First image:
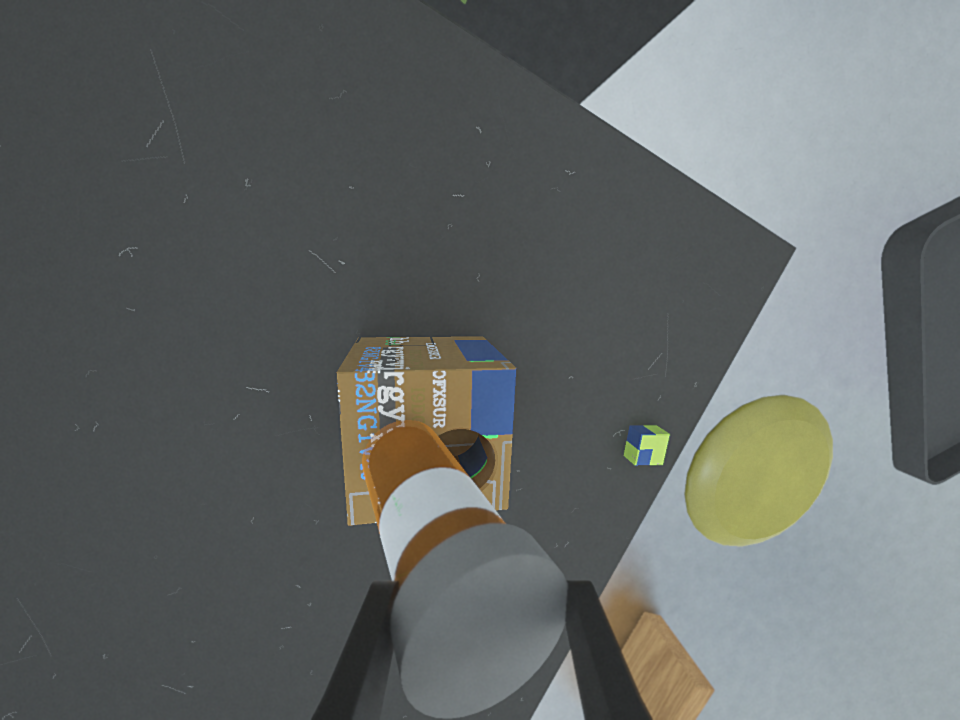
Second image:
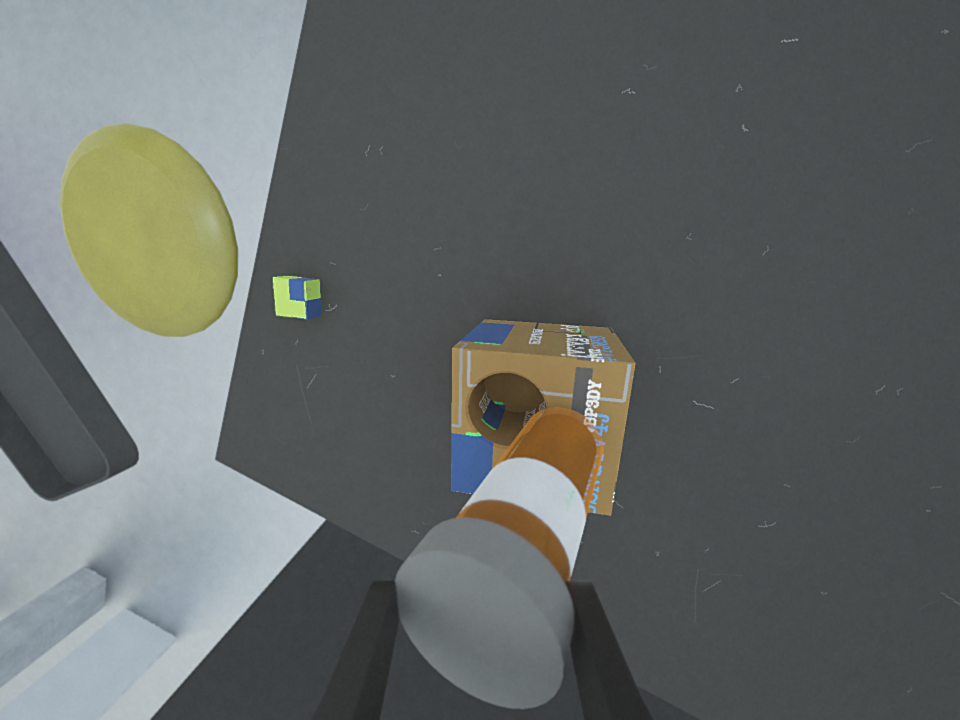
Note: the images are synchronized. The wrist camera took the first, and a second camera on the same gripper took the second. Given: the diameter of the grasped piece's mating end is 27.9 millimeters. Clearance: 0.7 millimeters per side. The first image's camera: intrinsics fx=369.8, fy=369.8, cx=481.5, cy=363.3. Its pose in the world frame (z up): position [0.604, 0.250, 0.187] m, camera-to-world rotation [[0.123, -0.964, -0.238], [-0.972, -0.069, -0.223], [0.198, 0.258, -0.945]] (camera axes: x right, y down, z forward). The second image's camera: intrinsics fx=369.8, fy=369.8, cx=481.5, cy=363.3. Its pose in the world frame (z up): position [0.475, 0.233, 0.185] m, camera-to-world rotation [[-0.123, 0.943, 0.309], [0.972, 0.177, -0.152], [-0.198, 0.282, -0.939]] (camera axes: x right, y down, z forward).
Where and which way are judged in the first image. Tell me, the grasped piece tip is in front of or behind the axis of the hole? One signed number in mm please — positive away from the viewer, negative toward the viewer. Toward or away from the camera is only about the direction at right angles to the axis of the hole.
-10

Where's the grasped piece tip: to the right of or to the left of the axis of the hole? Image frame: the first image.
Left

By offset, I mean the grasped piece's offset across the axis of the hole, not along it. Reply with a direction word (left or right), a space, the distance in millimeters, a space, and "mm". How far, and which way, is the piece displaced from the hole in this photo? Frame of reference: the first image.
left 20 mm

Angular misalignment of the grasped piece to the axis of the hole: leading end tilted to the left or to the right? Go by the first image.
Left
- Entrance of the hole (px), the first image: (458, 465)
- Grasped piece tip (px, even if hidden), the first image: (402, 456)
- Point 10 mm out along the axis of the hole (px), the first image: (462, 479)
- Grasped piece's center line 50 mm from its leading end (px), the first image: (450, 550)
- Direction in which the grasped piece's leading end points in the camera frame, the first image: [-0.41, -0.23, 0.88]
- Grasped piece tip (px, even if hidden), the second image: (562, 443)
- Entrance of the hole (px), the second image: (506, 411)
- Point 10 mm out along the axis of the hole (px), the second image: (502, 423)
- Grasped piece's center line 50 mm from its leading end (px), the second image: (514, 541)
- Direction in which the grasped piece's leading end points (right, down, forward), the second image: [0.41, -0.27, 0.87]
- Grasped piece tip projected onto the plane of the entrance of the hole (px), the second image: (562, 437)
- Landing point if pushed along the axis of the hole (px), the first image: (402, 450)
